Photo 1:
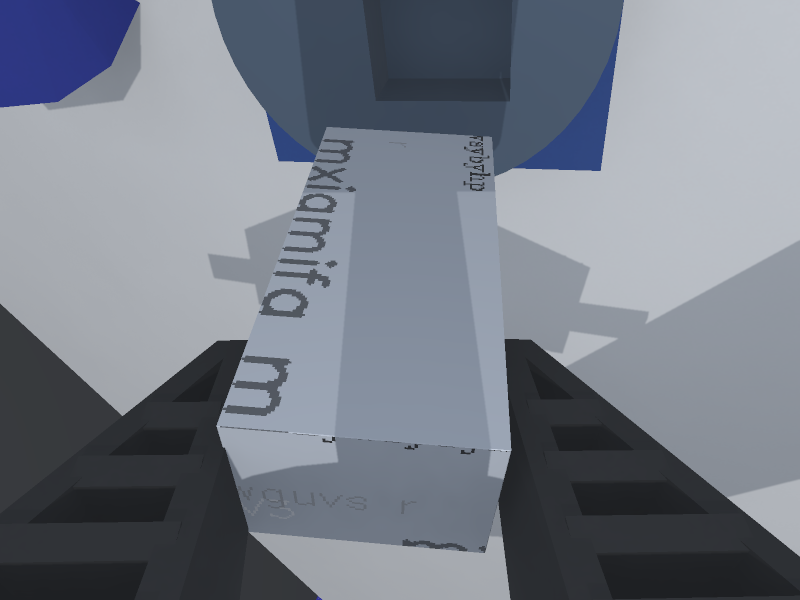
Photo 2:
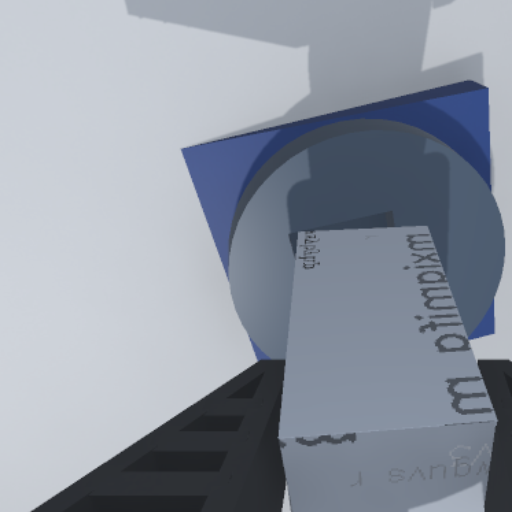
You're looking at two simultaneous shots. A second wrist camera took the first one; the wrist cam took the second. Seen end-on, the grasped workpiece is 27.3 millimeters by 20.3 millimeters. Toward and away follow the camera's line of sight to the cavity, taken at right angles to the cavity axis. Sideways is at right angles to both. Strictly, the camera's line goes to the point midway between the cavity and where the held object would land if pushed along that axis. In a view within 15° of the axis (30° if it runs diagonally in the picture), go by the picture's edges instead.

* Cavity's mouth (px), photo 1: [438, 48]
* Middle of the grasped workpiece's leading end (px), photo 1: [407, 184]
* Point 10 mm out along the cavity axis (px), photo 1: [428, 68]
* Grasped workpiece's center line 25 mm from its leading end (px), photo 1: [394, 276]
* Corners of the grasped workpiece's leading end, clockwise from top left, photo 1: [326, 126], [491, 136], [478, 236], [333, 227]
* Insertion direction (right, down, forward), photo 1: [0.23, -0.67, 0.71]
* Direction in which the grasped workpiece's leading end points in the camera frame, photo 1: [0.08, -0.67, 0.74]
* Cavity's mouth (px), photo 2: [348, 258]
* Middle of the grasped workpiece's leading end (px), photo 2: [365, 271]
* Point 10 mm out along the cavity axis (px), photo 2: [354, 274]
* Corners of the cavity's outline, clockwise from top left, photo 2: [287, 233], [392, 210], [402, 280], [306, 303]
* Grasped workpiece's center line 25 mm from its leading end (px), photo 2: [373, 334]
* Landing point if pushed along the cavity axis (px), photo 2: [341, 218]
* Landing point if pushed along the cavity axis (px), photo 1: [439, 105]

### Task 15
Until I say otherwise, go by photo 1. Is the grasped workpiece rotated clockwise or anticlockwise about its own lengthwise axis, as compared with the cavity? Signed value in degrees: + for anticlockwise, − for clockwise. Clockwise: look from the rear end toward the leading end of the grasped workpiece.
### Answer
-7

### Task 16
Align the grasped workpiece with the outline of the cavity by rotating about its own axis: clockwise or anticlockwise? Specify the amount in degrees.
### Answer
7° anticlockwise

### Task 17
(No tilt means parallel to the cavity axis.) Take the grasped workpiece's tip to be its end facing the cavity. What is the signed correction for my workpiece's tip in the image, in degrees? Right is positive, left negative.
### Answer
7°

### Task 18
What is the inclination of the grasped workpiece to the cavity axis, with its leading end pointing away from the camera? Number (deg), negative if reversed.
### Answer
+4

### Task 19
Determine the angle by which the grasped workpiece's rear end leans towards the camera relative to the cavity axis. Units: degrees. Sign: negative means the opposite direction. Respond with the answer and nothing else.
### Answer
+4

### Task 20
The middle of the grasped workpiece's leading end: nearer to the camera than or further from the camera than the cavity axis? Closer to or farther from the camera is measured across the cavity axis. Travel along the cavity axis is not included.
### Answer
Further

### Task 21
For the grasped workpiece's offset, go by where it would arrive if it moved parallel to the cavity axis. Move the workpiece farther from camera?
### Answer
No
